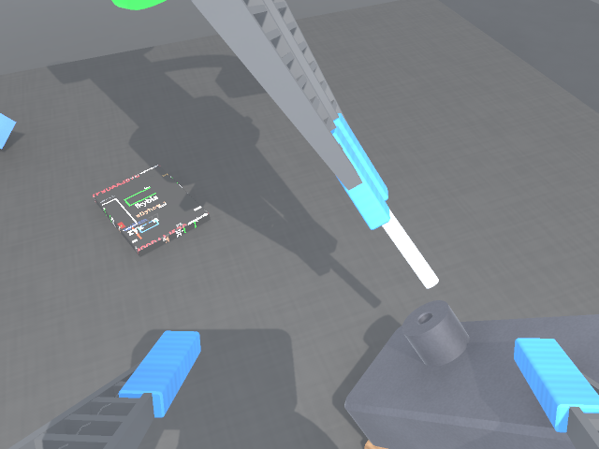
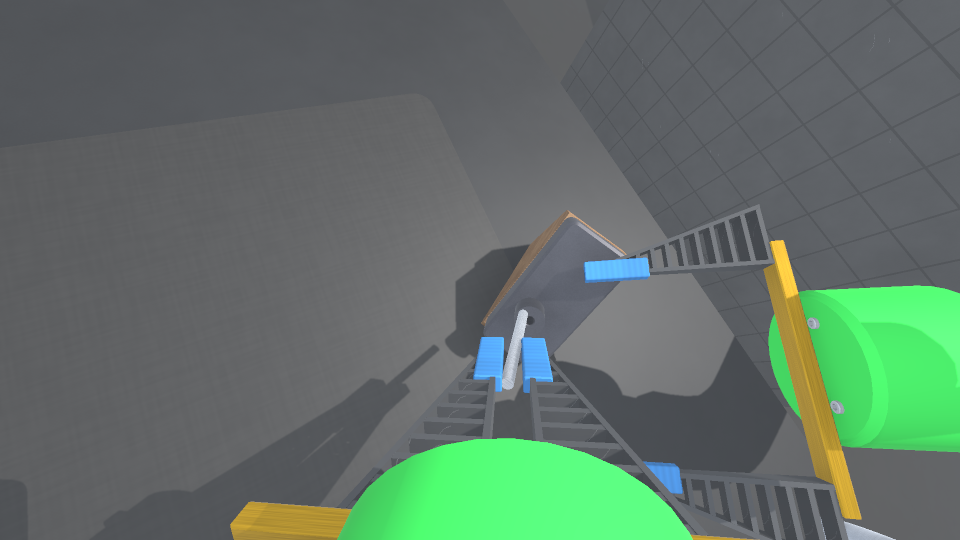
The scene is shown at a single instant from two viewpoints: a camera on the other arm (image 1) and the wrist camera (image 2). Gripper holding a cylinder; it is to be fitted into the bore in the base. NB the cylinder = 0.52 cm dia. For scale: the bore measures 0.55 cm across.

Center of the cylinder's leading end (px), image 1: (432, 283)
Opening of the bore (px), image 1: (424, 317)
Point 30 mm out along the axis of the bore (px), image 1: (377, 247)
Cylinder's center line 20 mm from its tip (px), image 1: (399, 236)
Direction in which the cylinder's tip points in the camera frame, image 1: [0.59, 0.80, 0.13]
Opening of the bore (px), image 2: (529, 320)
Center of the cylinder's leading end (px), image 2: (523, 313)
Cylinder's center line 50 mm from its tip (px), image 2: (510, 368)
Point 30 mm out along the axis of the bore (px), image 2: (528, 347)
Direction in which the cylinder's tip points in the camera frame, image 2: [0.22, -0.32, 0.92]
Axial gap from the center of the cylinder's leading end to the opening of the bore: 8.2 mm
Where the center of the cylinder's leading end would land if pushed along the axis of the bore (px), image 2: (523, 307)
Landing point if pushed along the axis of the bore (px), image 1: (444, 302)
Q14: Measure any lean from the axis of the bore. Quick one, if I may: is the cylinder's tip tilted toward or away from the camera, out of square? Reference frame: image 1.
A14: Toward
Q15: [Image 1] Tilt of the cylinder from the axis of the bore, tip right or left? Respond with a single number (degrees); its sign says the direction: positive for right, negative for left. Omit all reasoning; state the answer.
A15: 1
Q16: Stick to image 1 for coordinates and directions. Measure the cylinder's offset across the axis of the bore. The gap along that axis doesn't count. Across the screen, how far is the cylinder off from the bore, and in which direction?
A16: 8.5 mm to the right
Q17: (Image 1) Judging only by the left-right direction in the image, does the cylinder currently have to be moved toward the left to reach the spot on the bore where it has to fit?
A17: Yes
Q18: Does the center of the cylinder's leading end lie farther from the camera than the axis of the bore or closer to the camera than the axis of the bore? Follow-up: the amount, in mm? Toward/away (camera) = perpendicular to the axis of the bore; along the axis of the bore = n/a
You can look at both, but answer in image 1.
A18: Farther, 1.6 mm
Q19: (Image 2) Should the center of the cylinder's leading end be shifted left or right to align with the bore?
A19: Right
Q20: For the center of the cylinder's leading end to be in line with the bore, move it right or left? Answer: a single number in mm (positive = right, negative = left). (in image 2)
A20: 3.6
